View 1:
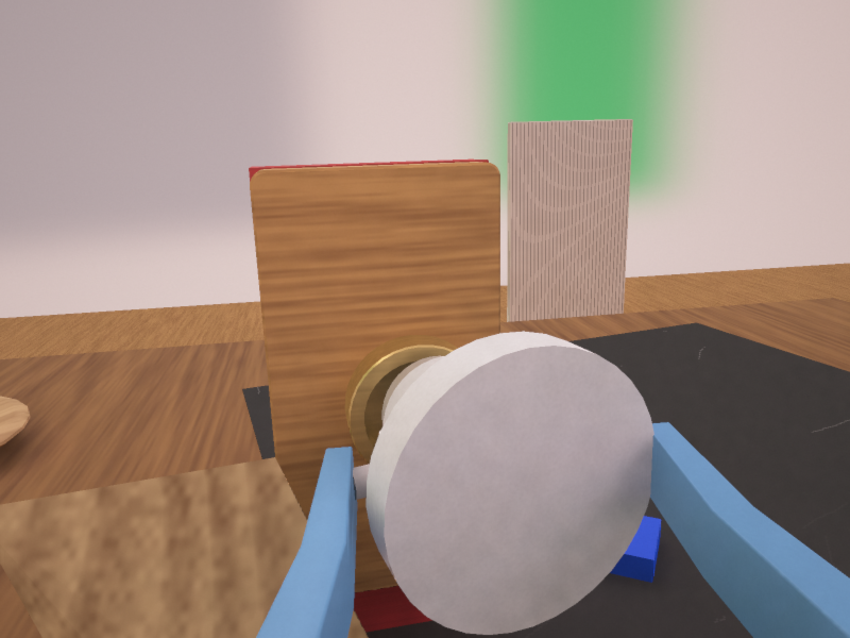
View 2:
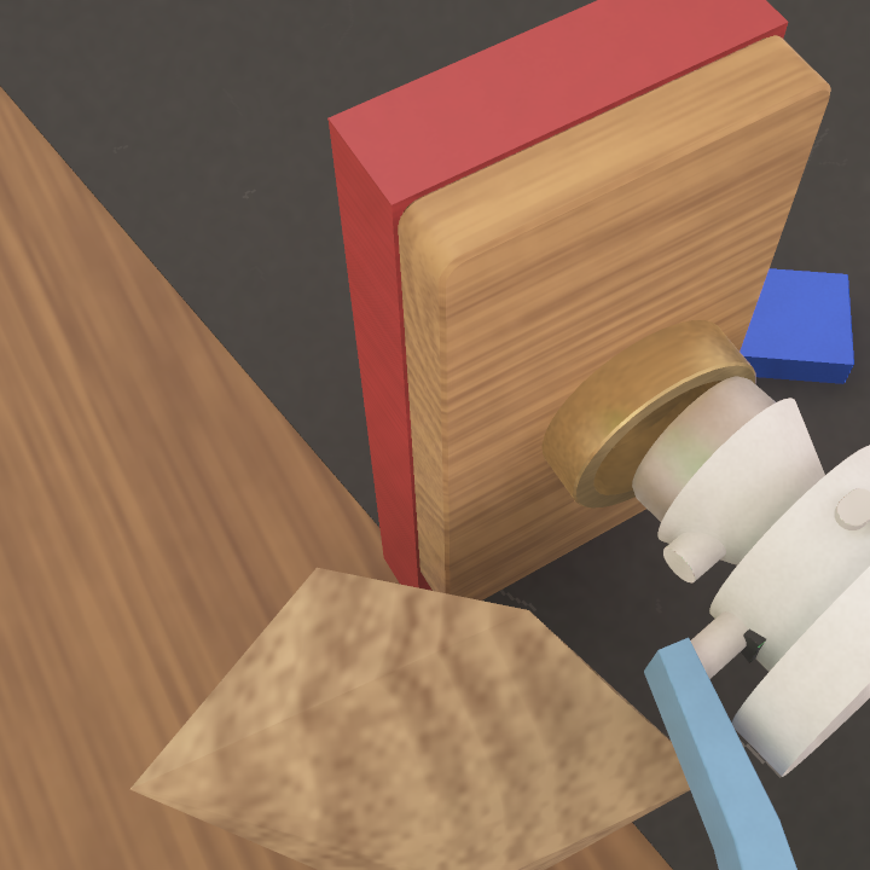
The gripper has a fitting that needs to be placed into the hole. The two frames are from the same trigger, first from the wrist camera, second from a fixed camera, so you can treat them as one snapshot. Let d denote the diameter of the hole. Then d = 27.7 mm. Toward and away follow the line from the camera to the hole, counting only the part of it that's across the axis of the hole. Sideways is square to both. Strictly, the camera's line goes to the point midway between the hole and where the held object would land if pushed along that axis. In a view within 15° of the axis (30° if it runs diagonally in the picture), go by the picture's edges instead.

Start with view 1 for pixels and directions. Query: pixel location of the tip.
(431, 406)
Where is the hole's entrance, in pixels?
(421, 415)
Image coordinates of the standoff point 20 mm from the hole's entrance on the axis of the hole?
(440, 451)
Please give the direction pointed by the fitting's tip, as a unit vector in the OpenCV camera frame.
[-0.37, -0.22, 0.90]
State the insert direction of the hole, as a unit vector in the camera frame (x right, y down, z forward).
[-0.21, -0.24, 0.95]
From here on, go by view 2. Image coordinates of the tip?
(688, 435)
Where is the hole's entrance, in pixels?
(666, 439)
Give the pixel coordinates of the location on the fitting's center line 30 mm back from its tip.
(834, 569)
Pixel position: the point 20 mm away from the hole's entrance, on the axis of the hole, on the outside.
(742, 537)
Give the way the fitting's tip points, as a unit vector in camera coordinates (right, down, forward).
[-0.64, -0.66, 0.39]
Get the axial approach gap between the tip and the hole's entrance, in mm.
2.2 mm
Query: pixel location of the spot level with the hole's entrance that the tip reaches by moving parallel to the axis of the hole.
(679, 424)
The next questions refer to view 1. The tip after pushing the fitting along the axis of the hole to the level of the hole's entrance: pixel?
(429, 402)
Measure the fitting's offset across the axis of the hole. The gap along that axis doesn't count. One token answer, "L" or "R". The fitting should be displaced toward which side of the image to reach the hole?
L
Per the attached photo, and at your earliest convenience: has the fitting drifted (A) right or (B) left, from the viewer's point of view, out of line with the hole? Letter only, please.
A
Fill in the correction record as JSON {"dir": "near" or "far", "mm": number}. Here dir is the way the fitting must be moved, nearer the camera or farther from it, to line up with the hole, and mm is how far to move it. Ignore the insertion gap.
{"dir": "far", "mm": 1.8}
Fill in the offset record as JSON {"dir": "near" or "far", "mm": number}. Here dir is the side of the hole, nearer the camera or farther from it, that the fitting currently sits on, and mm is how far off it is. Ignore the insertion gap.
{"dir": "near", "mm": 1.8}
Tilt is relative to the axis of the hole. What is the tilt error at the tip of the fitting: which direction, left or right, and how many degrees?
Left, 9°
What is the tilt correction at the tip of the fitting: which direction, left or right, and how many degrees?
Right, 9°
